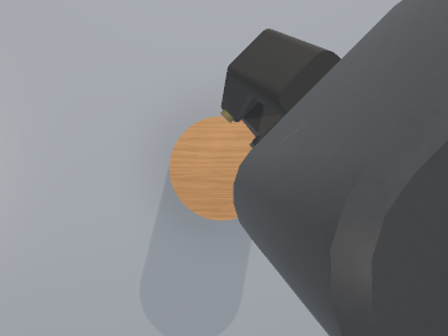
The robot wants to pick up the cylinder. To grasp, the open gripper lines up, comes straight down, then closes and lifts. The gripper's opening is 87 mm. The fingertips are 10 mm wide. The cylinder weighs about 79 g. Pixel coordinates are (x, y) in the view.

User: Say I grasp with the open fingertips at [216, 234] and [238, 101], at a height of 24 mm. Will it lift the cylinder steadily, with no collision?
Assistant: Yes
